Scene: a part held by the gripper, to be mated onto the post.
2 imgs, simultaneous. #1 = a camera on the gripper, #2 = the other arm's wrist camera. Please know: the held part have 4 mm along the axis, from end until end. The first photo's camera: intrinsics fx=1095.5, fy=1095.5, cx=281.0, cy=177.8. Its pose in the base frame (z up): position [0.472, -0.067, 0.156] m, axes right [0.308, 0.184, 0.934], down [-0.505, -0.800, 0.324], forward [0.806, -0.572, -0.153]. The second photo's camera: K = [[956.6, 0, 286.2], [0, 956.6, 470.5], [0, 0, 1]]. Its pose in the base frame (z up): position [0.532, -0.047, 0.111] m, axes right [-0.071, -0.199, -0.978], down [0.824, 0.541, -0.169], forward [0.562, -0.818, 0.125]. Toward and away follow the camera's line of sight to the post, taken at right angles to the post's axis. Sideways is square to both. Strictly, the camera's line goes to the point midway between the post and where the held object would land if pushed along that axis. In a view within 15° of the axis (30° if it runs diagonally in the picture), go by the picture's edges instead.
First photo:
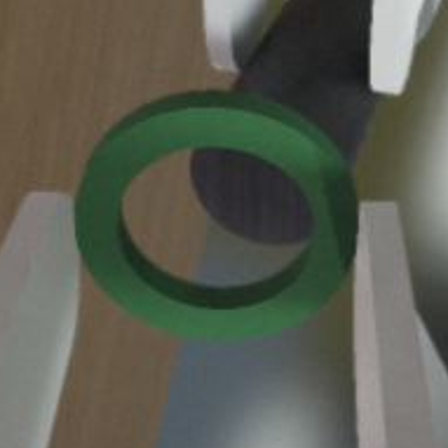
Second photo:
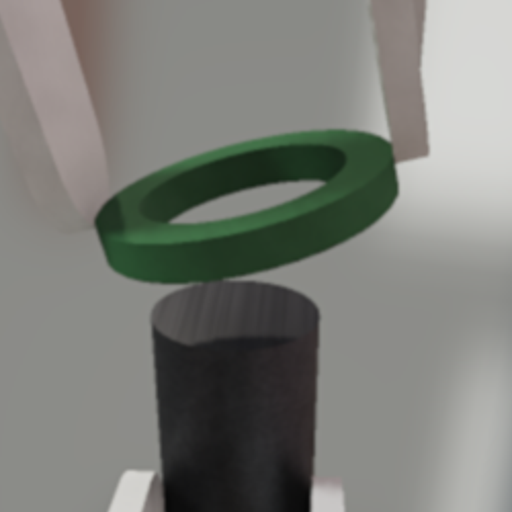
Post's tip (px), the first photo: [264, 181]
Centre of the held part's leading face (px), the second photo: [251, 220]
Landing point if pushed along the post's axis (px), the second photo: [252, 325]
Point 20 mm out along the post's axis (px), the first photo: [214, 279]
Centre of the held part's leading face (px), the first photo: [218, 210]
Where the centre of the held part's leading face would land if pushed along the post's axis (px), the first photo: [248, 156]
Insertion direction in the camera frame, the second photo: [-0.02, 0.83, 0.55]

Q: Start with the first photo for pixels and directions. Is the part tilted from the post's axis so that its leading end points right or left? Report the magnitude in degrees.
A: Left, 12°

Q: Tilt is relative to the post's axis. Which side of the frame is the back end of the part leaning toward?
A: Right
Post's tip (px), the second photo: [235, 312]
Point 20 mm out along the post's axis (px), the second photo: [232, 131]

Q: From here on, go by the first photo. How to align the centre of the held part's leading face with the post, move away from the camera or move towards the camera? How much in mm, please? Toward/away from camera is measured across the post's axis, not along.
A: Away, 2.1 mm

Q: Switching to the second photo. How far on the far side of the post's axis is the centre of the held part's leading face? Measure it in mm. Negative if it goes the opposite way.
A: -3.3

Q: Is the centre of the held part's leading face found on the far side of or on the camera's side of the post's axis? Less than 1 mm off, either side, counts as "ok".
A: Camera's side
